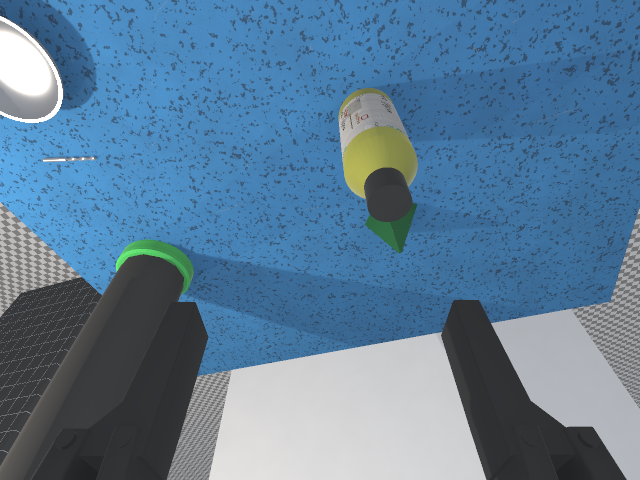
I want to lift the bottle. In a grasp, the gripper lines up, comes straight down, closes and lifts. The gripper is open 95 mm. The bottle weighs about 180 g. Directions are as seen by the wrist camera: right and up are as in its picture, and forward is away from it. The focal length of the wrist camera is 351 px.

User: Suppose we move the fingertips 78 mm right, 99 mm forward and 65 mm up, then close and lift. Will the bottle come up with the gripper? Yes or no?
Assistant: No
